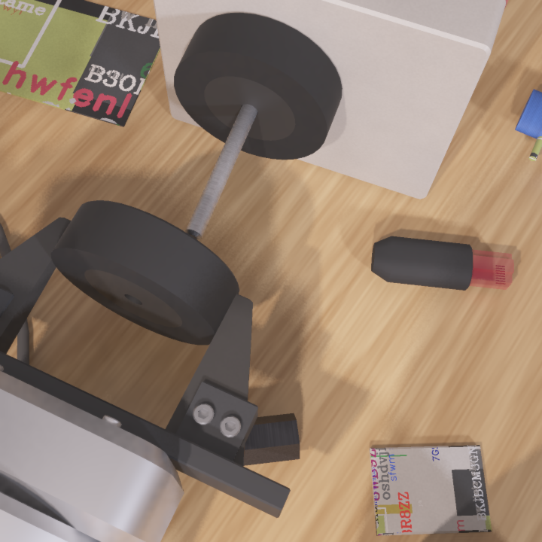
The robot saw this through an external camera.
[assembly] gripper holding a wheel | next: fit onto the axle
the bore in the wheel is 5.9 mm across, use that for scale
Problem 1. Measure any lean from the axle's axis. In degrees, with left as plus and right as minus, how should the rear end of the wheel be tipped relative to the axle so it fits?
-4°
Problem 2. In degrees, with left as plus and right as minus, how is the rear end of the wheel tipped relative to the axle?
+4°
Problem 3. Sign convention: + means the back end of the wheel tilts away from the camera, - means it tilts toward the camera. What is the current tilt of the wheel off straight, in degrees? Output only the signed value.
+2
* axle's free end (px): [192, 237]
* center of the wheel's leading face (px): [160, 252]
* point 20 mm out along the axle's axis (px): [166, 294]
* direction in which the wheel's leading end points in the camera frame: [0.42, -0.84, 0.36]
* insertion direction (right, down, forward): [0.34, -0.86, 0.38]
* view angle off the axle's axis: 68°
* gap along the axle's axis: 8.2 mm
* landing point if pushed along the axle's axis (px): [170, 229]
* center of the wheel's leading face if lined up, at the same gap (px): [181, 260]
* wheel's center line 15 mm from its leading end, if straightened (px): [139, 295]
